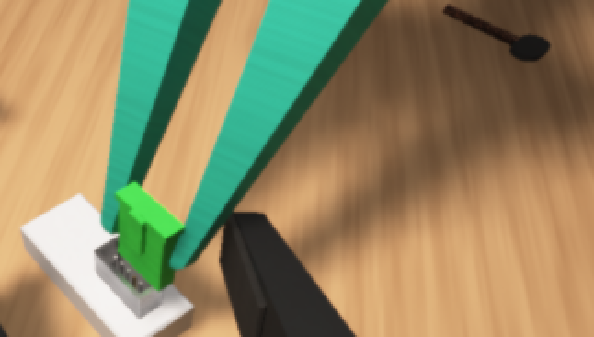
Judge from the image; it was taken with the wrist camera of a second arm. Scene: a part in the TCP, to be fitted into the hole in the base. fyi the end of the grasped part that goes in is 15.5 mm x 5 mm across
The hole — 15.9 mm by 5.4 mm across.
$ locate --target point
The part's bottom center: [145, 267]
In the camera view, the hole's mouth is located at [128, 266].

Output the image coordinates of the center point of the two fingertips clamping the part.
[144, 249]
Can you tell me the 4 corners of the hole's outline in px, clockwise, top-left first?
[99, 251], [116, 240], [157, 281], [140, 293]
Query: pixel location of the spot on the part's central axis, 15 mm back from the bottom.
[148, 223]
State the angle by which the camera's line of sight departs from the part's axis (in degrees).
40 degrees
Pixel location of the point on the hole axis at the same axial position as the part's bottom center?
[128, 265]
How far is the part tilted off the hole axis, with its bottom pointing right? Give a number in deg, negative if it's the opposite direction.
-2
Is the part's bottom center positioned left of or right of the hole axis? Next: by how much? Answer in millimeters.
Right, 4 mm
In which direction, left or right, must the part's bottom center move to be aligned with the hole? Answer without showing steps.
Left
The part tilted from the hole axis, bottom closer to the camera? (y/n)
Yes
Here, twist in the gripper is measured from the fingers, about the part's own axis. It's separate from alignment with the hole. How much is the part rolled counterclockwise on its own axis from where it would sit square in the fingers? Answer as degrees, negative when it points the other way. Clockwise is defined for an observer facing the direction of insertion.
-16
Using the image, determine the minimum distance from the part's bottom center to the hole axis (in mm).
4 mm
